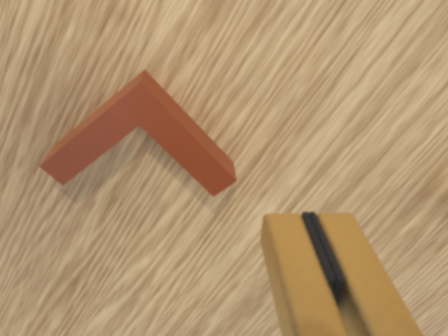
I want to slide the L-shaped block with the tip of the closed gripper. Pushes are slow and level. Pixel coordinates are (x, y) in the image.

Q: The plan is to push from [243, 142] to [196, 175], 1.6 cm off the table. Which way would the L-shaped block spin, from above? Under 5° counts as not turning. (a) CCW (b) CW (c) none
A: b
